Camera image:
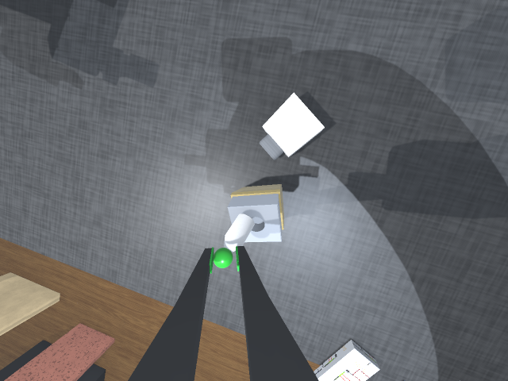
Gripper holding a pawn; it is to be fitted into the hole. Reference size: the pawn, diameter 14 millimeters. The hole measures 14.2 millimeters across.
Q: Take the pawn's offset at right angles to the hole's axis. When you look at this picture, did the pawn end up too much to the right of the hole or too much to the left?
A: left
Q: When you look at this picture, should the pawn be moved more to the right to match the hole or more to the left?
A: right
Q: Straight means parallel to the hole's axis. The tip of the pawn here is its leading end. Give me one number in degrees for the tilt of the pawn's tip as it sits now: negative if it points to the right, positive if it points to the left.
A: -14.9°
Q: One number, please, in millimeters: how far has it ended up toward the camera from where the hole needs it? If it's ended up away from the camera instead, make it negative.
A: +6.0 mm
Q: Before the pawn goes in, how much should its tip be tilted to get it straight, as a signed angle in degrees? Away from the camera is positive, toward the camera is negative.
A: +24.7°
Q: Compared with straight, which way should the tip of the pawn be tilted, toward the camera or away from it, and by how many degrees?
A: Away from the camera, 24.7°
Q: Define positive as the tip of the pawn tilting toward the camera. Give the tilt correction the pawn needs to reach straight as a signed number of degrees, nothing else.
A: -24.7
